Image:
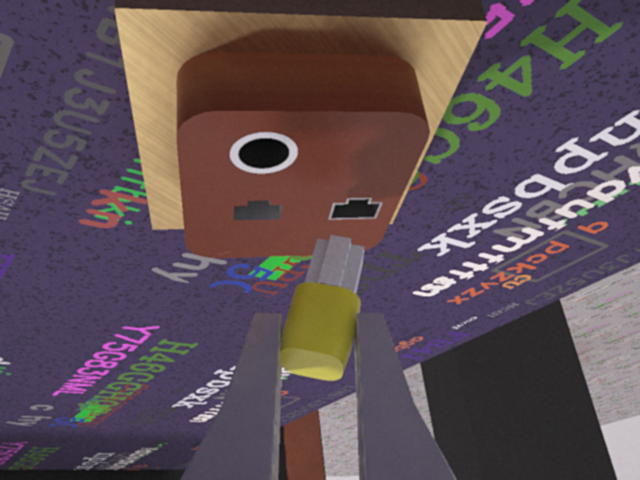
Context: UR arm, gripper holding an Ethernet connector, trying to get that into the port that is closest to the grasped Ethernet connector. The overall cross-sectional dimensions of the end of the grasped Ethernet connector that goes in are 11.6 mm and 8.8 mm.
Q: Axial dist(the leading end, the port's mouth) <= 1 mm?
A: no
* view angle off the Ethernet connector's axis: 51°
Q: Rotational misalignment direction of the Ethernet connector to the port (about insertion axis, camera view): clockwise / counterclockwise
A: counterclockwise
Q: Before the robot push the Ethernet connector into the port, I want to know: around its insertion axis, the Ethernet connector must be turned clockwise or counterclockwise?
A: Clockwise
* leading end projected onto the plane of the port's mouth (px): (334, 205)
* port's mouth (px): (355, 210)
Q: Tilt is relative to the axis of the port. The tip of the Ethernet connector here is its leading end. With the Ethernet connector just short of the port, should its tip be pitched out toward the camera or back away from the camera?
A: Out toward the camera
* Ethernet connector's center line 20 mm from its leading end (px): (323, 316)
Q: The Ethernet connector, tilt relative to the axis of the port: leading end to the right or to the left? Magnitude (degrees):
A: 17° right
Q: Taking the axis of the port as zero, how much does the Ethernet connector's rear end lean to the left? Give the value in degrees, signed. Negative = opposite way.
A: +17
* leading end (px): (340, 250)
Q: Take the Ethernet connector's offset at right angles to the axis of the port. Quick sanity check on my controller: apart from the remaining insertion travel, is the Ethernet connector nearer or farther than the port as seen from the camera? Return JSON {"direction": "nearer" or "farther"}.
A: {"direction": "nearer"}
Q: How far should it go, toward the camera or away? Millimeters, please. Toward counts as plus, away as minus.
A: -4.3 mm
